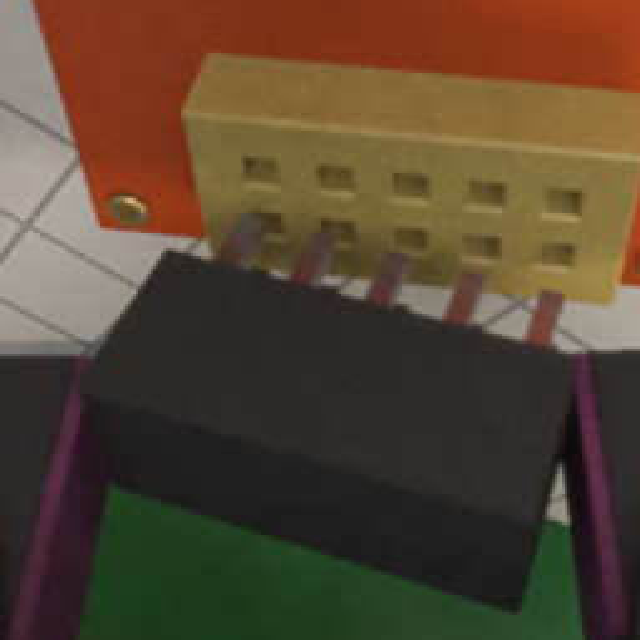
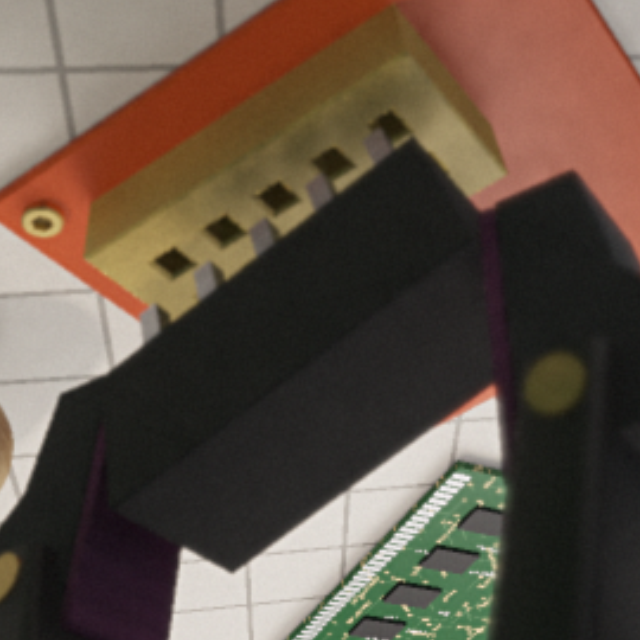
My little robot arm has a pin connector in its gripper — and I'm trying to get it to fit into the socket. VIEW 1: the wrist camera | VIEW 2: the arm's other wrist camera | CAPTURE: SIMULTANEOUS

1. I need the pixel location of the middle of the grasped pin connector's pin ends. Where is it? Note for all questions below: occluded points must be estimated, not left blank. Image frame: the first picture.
(399, 285)
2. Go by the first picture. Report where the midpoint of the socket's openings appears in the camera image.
(408, 216)
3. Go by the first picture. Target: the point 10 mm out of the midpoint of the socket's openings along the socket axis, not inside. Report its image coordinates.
(394, 286)
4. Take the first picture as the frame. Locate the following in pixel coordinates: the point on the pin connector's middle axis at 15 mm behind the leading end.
(347, 399)
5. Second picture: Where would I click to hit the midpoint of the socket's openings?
(297, 217)
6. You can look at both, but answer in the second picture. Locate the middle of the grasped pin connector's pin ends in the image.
(286, 248)
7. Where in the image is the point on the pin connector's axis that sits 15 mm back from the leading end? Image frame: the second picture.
(315, 336)
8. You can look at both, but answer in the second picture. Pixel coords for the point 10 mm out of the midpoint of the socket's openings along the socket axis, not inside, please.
(303, 277)
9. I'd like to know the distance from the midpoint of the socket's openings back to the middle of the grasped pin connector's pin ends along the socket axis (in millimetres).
7.5
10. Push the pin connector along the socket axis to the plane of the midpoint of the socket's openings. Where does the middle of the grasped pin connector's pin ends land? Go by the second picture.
(282, 204)
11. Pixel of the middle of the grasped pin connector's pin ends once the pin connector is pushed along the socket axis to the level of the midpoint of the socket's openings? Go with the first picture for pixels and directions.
(409, 234)
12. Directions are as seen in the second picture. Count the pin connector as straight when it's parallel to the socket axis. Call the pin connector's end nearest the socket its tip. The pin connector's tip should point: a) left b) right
b
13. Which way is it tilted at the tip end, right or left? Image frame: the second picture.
left
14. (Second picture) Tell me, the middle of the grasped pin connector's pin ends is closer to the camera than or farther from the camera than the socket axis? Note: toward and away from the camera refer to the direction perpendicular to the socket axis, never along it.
closer
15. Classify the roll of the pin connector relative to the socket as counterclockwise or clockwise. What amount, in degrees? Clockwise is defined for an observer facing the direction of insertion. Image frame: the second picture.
0°
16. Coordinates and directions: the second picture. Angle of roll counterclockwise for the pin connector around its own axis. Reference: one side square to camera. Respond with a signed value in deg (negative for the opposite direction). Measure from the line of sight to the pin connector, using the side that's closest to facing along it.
24
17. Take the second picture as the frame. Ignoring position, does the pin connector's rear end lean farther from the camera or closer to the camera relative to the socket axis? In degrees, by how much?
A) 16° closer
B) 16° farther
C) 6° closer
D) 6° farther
C
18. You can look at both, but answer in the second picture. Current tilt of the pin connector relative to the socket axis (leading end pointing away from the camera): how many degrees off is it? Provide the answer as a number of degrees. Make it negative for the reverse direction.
6
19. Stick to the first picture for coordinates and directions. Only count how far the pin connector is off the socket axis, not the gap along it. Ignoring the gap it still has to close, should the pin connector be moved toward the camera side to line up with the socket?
Yes
